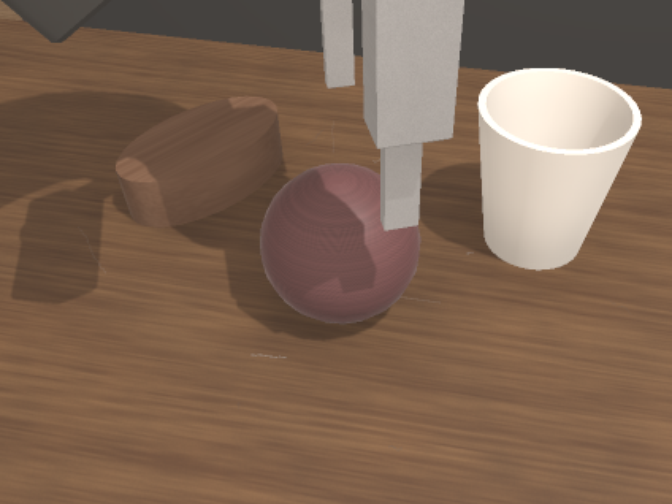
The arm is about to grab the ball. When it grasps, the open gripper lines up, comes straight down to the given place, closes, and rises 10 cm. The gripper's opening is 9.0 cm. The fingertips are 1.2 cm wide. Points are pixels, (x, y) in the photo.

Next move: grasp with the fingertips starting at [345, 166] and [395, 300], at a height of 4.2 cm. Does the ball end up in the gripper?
Yes
